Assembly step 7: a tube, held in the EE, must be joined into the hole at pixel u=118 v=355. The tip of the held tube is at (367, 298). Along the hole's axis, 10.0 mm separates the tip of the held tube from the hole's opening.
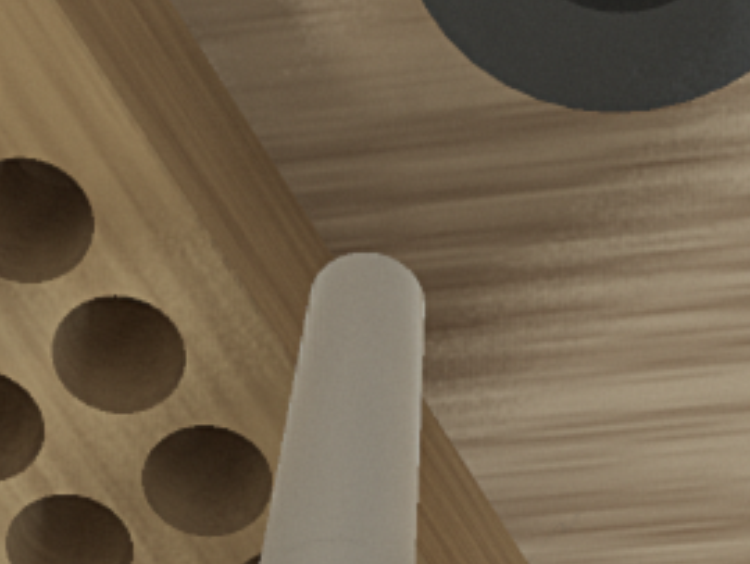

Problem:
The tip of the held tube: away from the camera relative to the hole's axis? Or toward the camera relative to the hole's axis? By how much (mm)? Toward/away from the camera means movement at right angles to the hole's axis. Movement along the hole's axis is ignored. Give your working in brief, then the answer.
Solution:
Tip at (367, 298), hole at (118, 355)
Gap along the axis ≈ 10.0 mm
Pushed straight in, it lands at (366, 248)
Its miss has a component of 139.9 px toward the camera
Scale that way ≈ 9.05 px/mm
Offset = 139.9 / 9.05 = 15.5 mm
Answer: toward, 15.5 mm

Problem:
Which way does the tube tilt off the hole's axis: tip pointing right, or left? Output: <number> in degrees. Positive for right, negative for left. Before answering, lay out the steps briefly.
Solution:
Tip at (367, 298)
30 mm back along its center line: (344, 502)
If it were straight, that would be at (371, 502)
The difference has a component of 25.9 px left
At about 13.91 px/mm, that's 25.9 / 13.91 = 1.9 mm
Its tail end leans asin(1.9 / 30) = 4° that way, so its tip points right
Answer: 4
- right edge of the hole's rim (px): (185, 364)
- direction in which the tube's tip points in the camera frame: [0.09, -0.33, 0.94]
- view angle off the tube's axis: 29°
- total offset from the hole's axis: 27.4 mm
